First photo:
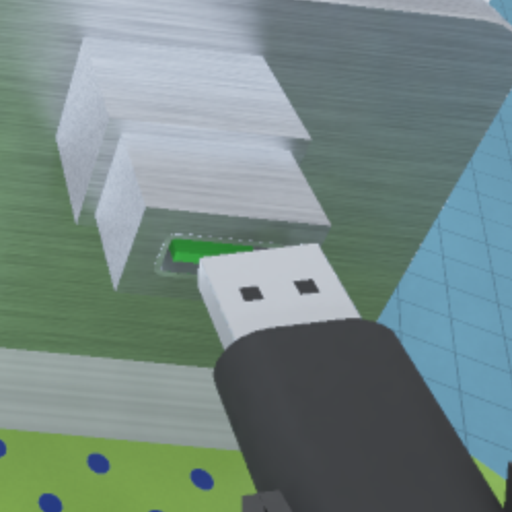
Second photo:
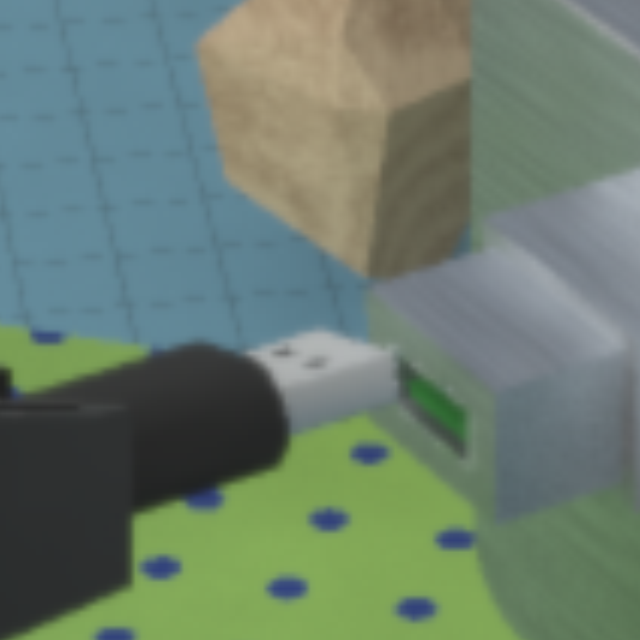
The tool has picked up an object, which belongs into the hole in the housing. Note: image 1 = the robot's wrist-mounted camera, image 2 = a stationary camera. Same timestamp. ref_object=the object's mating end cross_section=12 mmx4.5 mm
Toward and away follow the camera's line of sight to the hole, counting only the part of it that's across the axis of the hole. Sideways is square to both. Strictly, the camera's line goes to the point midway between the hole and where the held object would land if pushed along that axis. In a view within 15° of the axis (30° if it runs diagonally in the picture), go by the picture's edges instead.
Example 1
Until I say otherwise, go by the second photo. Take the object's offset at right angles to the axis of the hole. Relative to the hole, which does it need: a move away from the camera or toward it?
away
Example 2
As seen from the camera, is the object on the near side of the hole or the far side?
near
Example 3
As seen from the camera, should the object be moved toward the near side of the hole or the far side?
far
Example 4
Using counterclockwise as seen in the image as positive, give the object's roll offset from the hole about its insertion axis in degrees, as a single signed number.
16
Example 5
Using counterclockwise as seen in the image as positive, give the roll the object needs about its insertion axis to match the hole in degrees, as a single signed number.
-16
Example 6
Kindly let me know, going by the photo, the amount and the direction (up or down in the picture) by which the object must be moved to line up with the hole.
Down, 5 mm
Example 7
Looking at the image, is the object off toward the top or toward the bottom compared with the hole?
It's off toward the top of the image.
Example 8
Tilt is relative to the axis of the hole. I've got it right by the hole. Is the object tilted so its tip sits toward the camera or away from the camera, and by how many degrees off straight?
Tip away from the camera, 2°
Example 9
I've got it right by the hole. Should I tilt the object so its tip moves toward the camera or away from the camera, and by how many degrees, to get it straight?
Tip toward the camera, 2°
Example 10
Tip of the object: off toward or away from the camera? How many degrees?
Away, 2°
